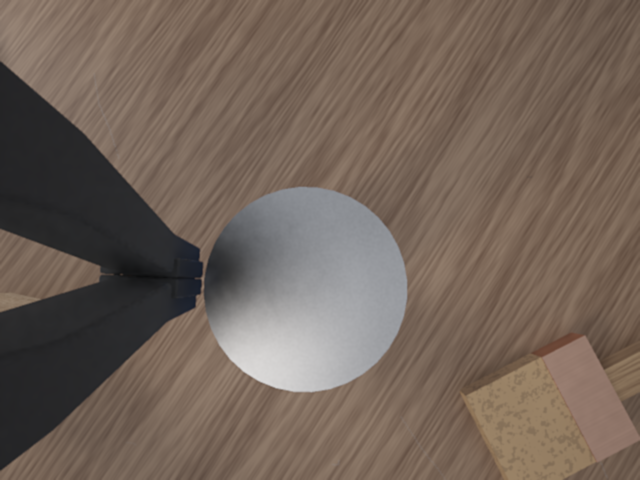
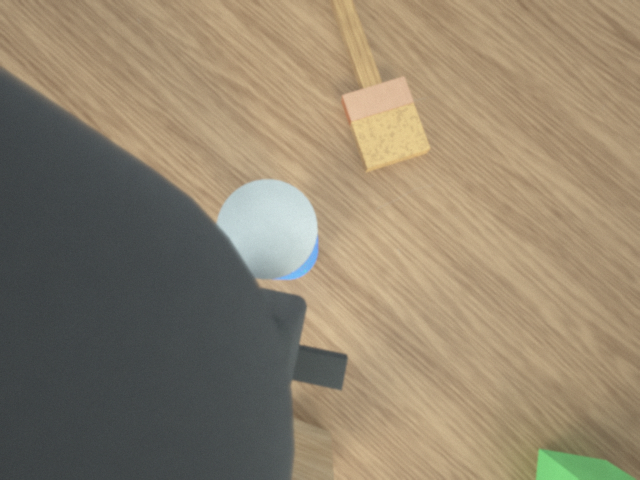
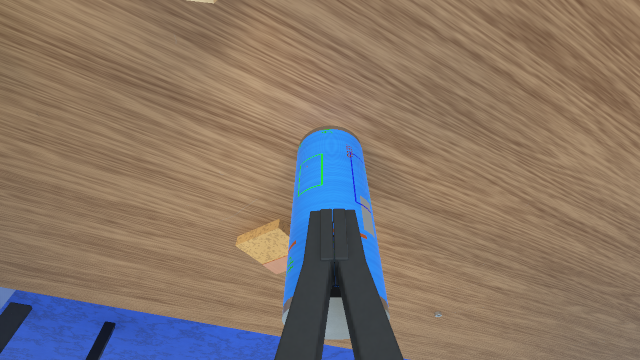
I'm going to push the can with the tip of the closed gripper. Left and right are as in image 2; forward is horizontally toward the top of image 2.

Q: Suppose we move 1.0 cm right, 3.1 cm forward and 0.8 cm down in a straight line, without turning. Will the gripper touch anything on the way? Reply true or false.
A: true
